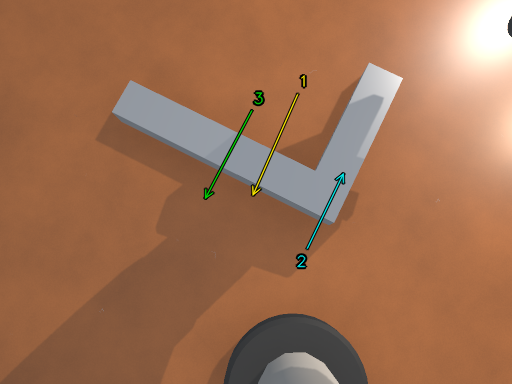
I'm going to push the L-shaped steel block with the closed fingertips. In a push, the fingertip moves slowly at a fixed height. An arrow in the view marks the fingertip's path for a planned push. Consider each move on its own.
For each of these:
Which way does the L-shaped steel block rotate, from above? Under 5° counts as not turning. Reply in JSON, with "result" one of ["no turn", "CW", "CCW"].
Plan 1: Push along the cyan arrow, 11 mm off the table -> {"result": "CCW"}
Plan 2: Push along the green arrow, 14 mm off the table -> {"result": "CCW"}
